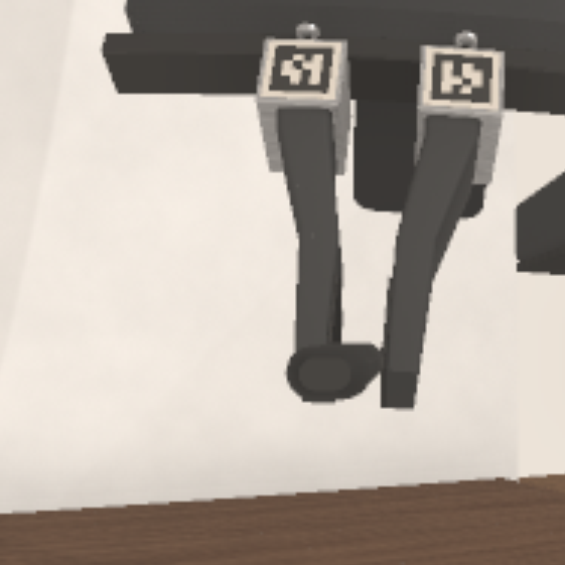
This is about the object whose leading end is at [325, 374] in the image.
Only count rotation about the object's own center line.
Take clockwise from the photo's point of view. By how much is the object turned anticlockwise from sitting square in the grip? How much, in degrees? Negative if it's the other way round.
5

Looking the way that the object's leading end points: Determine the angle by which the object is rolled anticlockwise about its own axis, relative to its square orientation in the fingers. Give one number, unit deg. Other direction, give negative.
-5
